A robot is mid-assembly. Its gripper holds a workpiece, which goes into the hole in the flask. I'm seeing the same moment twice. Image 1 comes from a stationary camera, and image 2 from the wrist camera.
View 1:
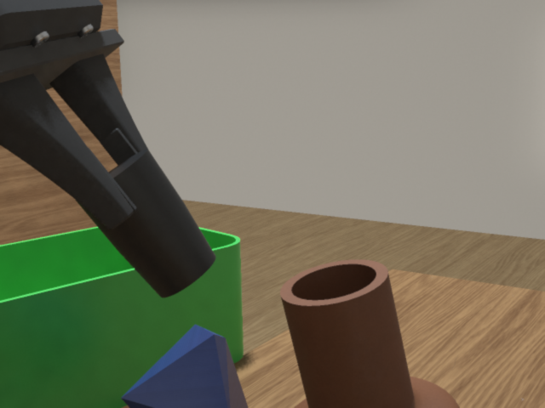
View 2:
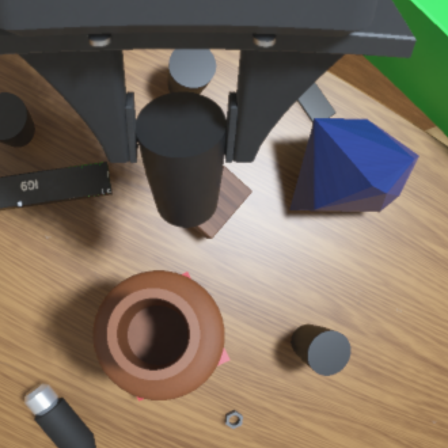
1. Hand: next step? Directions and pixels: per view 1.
Tilt the workpiece's rear end 20° right, pivoting on its tip. Move the workpiece 0.0403 m right and 0.0197 m closer to the camera. Then guide it straight in.
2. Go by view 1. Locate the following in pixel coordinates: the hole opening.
(333, 281)
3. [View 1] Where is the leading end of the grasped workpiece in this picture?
(187, 275)
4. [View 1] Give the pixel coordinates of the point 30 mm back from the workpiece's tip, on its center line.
(127, 195)
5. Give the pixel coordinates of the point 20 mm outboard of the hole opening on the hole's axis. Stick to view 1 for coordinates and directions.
(318, 214)
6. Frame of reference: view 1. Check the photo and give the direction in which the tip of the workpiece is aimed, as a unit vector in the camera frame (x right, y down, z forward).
[0.55, 0.80, 0.24]
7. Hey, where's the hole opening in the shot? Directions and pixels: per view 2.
(153, 334)
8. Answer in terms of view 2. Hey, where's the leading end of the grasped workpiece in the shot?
(186, 201)
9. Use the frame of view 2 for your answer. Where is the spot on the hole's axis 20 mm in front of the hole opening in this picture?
(150, 333)
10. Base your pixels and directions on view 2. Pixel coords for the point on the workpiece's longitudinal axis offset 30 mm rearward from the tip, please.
(182, 141)
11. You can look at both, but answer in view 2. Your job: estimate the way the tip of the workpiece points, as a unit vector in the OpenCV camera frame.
[0.06, 0.61, 0.79]
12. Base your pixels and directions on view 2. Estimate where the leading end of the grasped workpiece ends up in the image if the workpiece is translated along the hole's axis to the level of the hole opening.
(186, 206)
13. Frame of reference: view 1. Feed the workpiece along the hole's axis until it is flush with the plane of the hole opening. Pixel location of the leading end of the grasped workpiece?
(192, 293)
